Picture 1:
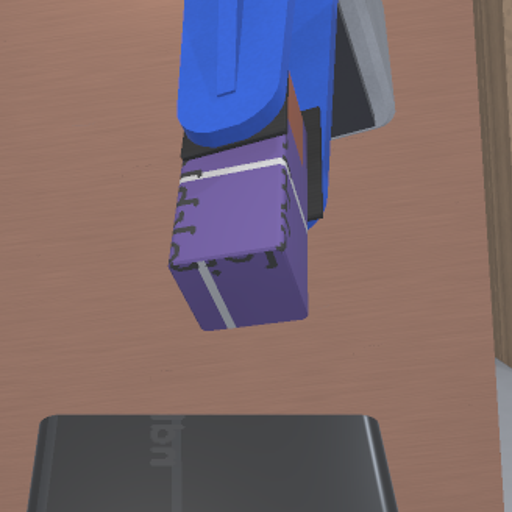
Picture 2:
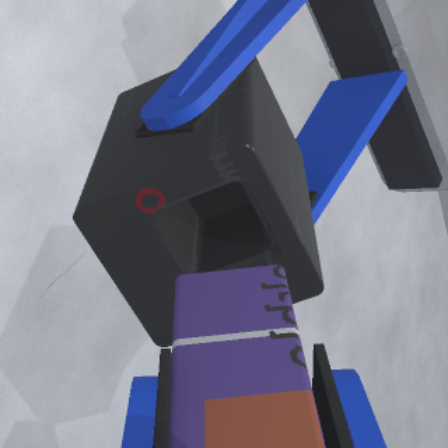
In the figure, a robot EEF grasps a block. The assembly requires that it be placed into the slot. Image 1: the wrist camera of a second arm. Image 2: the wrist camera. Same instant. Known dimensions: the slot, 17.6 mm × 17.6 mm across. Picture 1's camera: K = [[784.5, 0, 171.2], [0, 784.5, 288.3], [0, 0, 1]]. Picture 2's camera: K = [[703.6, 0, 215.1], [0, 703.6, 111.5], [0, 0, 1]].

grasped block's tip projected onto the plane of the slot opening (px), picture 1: (253, 458)
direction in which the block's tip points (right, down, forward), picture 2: [-0.03, -0.30, 0.95]
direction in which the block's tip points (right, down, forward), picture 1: [-0.10, 0.78, -0.62]
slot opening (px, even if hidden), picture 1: (230, 481)
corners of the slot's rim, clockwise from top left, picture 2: (156, 215), (239, 183), (275, 252), (196, 281)
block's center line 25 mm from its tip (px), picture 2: (244, 432)
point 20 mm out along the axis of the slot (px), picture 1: (223, 357)
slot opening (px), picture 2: (216, 234)

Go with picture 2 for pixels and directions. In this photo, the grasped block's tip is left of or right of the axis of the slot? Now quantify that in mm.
right, 3.5 mm

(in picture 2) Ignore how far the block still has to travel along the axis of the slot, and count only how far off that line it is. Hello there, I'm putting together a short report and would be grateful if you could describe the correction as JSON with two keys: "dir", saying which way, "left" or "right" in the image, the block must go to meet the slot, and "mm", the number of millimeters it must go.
{"dir": "left", "mm": 3.5}
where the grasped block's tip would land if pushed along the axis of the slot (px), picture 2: (235, 215)

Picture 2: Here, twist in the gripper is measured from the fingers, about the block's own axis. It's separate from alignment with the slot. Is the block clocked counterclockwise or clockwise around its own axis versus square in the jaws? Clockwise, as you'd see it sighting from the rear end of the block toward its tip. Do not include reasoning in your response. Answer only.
counterclockwise
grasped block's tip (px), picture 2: (234, 315)
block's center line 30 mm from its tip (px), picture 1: (248, 154)

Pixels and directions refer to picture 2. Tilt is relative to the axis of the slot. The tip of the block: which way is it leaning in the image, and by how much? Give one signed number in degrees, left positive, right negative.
3°

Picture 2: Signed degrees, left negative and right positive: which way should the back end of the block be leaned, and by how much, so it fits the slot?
-3°
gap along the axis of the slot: 27.9 mm

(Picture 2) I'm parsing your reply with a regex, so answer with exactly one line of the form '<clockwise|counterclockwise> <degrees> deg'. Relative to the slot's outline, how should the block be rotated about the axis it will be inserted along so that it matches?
counterclockwise 19 deg

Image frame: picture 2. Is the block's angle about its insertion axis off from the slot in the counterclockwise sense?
No.

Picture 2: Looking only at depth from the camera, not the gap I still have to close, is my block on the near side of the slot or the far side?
It's on the near side.

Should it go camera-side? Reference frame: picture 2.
No.

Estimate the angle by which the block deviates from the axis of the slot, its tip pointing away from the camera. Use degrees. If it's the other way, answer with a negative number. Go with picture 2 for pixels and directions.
8

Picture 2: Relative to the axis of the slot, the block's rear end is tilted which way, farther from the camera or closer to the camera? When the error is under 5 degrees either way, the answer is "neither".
closer
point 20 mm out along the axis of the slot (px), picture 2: (213, 303)
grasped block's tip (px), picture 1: (239, 293)
